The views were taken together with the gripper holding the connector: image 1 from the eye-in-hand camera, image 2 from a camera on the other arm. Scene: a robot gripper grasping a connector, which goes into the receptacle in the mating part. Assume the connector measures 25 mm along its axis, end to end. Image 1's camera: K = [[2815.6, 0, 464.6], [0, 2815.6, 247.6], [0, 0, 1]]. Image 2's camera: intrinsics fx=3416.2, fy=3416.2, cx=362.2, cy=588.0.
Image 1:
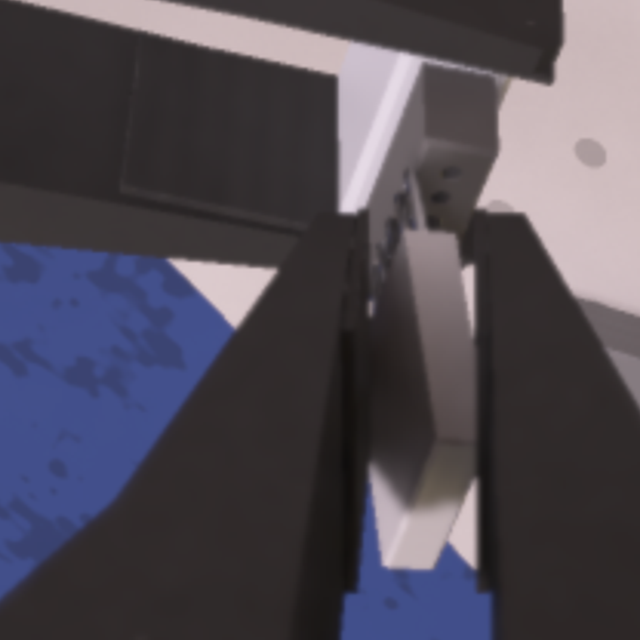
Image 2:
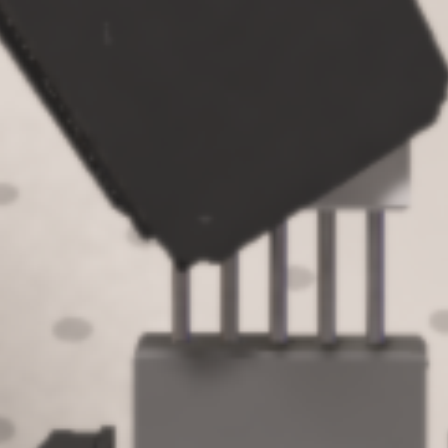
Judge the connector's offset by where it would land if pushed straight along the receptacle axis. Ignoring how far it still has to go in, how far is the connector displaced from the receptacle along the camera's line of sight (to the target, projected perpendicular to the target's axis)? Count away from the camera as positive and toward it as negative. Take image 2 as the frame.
-2.9 mm

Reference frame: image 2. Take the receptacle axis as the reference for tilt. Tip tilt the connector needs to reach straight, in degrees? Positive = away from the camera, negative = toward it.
+6°
